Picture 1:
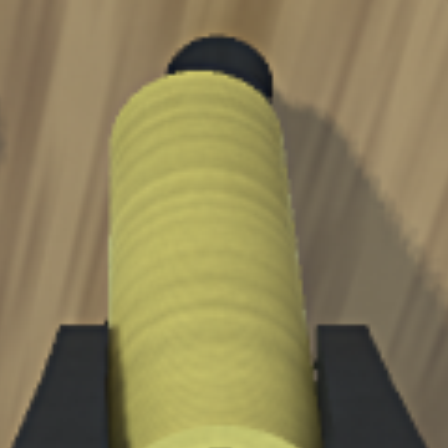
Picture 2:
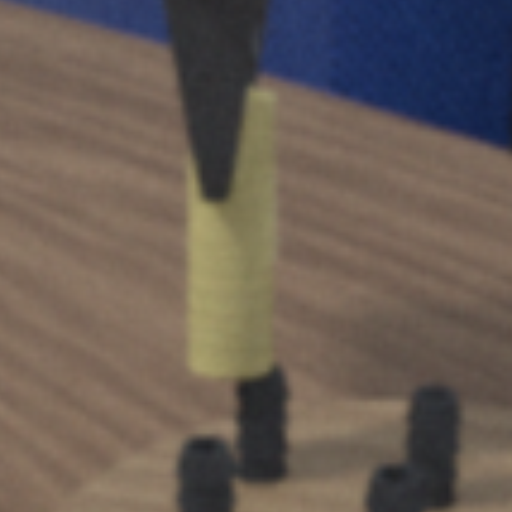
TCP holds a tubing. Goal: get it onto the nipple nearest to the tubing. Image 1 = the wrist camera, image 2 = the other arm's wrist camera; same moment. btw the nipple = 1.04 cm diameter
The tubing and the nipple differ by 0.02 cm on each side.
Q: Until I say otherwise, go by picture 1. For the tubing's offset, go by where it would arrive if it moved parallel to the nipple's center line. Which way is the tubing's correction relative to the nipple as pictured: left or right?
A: Right
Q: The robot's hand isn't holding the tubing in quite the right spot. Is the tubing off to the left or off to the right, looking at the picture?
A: It's off to the left.
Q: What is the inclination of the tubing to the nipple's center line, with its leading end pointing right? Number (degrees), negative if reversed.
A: -6
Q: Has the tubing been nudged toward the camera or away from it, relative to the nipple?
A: Toward it
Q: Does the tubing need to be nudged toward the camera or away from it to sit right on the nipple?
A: Away from it
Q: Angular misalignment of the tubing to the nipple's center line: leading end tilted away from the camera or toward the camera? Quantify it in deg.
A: away, 1 degree
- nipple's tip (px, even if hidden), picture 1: (204, 197)
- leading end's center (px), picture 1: (196, 145)
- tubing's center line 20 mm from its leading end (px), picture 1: (204, 275)
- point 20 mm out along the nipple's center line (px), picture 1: (188, 329)
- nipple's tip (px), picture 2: (262, 370)
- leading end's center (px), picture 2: (230, 366)
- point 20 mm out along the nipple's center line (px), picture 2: (263, 264)
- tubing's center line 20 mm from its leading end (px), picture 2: (231, 257)
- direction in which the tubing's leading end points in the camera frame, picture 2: [0.00, 0.94, 0.35]
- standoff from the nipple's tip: 0.8 mm
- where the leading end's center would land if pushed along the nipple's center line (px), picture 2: (230, 370)
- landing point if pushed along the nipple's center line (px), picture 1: (196, 141)
